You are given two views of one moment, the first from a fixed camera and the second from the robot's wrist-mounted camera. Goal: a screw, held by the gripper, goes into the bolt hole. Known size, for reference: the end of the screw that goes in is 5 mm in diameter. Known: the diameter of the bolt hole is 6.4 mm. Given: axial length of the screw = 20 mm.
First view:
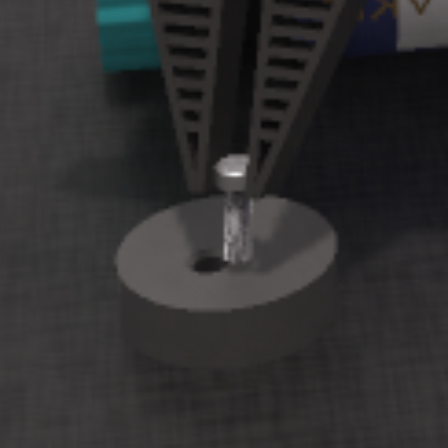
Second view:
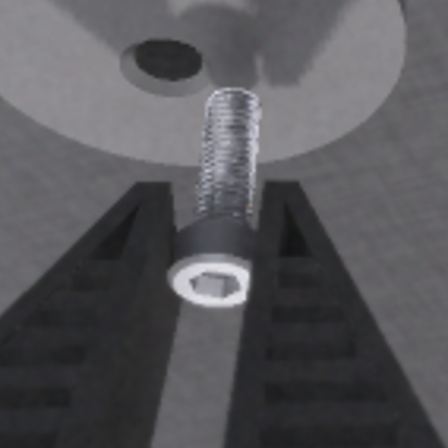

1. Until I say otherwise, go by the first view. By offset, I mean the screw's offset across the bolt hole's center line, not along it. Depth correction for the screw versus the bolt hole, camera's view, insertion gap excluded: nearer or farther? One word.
farther
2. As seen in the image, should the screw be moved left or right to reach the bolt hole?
Left
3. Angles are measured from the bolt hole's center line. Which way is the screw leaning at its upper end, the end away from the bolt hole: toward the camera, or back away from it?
Back away from it
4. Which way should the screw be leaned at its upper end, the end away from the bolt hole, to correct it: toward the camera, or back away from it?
Toward the camera
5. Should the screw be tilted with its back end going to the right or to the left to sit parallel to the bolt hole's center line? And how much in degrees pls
left, 2°
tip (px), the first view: (238, 257)
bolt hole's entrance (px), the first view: (209, 260)
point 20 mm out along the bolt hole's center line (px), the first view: (203, 168)
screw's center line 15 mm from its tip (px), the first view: (236, 186)
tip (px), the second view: (234, 102)
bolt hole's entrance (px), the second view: (166, 68)
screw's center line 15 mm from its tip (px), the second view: (220, 236)
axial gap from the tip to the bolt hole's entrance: 0.25 cm
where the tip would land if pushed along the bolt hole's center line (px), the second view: (236, 81)
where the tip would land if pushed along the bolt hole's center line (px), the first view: (238, 269)
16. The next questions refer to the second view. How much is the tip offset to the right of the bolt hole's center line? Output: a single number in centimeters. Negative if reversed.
0.66
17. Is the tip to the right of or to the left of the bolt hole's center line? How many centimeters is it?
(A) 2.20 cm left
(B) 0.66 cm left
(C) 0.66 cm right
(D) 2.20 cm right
C
